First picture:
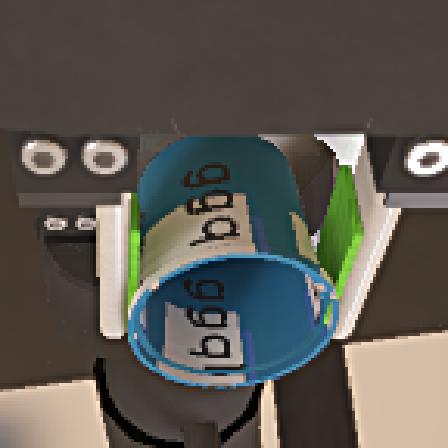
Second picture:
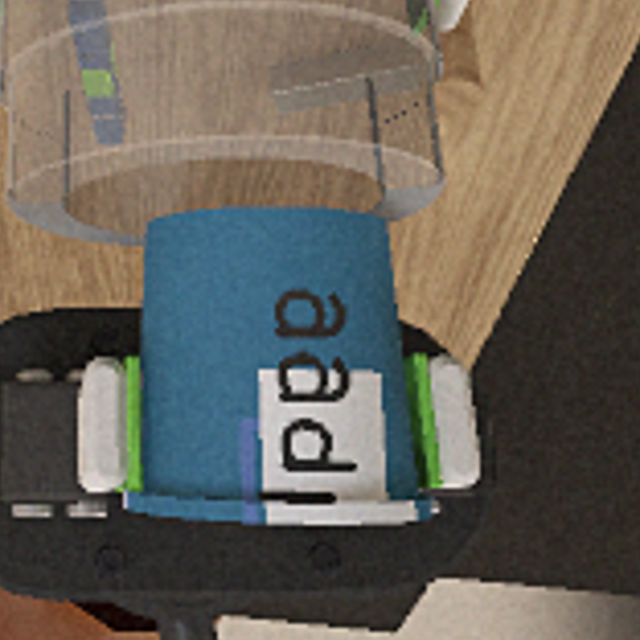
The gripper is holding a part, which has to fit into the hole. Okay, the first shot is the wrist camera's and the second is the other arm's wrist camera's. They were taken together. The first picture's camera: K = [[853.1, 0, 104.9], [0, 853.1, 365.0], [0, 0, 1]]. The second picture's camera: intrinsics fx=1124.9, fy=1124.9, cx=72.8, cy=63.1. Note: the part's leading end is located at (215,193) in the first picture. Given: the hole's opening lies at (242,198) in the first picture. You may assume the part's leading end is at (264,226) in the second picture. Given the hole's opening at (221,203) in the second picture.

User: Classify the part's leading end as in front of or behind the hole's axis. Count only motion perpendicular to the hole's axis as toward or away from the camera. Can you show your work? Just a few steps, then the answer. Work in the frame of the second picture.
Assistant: The second picture: leading end at (264,226), hole at (221,203)
The first picture: leading end at (215,193), hole at (242,198)
Let g be the gap along the axis, d the offset away from the second picture's camera, and s the offset to the right in the second picture
s ≈ 5.1 mm
In the second picture it looks 3.1 mm out along the axis: 0.97 g + 0.25 d = 3.1
In the first picture it looks -1.6 mm out along the axis: 0.73 g - 0.68 d - 0.01 s = -1.6
Solving: g = 2.0 mm, d = 4.5 mm
So: Behind

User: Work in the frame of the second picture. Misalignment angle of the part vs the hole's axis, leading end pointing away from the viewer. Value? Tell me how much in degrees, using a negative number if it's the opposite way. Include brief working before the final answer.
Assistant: If it were straight, the part would be seen about 77° from end-on
It's seen about 81° from end-on
Its back end leans 81 - 77 = 4° away from the viewer, so its leading end points toward the viewer
So: -4
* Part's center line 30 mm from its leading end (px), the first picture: (230,312)
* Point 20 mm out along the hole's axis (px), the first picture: (250,278)
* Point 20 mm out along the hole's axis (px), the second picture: (231,370)
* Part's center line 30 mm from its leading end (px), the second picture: (273,480)
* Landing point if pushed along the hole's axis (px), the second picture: (263,210)
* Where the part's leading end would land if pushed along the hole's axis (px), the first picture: (214,185)
